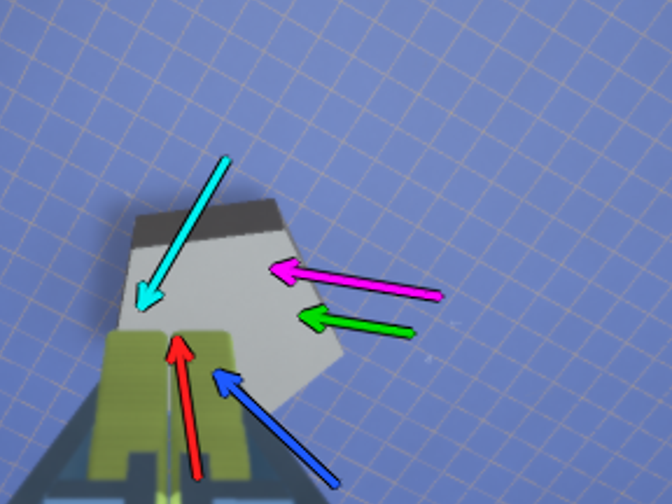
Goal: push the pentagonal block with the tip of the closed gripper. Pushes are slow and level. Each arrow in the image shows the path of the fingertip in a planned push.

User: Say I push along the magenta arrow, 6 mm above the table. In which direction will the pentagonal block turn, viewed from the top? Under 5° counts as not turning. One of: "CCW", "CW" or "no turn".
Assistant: CCW
